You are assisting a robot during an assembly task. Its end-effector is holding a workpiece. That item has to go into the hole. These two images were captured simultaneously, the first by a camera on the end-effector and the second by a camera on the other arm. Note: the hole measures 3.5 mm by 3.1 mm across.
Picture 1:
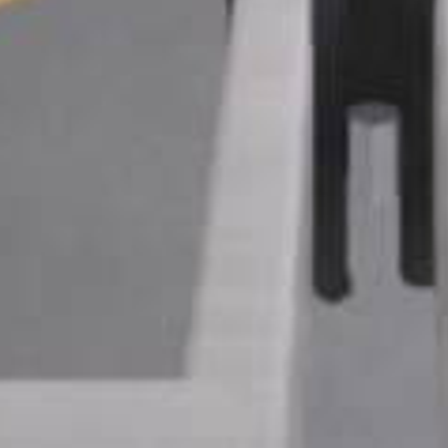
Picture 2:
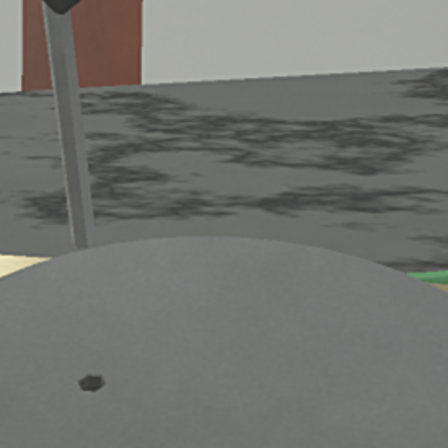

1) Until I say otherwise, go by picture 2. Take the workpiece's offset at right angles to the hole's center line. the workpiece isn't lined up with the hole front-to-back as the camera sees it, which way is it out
back, away from the camera
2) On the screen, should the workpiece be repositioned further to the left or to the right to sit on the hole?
It should be repositioned further to the left.
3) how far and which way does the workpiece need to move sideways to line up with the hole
1.3 mm left
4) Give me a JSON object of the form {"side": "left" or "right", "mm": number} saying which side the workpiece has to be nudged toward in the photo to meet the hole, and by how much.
{"side": "left", "mm": 1.3}
